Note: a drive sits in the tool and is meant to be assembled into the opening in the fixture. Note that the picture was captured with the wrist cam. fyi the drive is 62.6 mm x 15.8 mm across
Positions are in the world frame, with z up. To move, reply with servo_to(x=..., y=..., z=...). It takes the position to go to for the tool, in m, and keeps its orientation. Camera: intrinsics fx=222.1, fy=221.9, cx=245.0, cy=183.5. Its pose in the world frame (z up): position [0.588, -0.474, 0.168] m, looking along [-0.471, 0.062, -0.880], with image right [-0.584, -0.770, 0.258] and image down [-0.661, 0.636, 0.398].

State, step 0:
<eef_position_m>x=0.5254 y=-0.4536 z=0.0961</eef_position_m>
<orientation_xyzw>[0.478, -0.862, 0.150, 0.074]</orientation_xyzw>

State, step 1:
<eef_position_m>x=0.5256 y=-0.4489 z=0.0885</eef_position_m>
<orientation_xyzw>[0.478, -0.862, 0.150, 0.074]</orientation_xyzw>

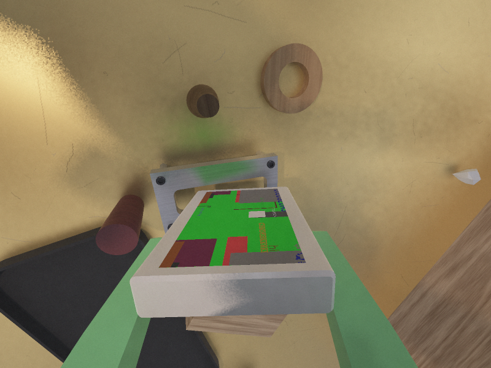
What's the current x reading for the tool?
0.5256
